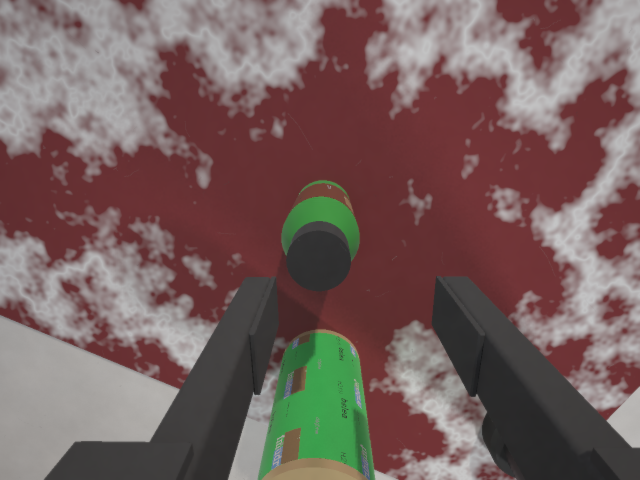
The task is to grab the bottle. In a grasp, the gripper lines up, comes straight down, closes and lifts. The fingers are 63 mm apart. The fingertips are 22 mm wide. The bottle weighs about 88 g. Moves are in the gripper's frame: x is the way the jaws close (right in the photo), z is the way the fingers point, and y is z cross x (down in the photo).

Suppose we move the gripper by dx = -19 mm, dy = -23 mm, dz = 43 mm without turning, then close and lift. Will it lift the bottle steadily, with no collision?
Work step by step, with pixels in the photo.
Open fingertips: [251, 220] and [375, 219]
Their height above the table: 79 mm
Way in: clear.
The fingers overlap it by 31 mm from their tips.
Width at the pads: 38 mm
Once gripped, the pads press on it about 25° from head-on.
Weight: about 88 g
Center of mass: [321, 225], 8 mm horizontally from the middle of where it's gripped
The pads can hold that.
Answer: Yes.
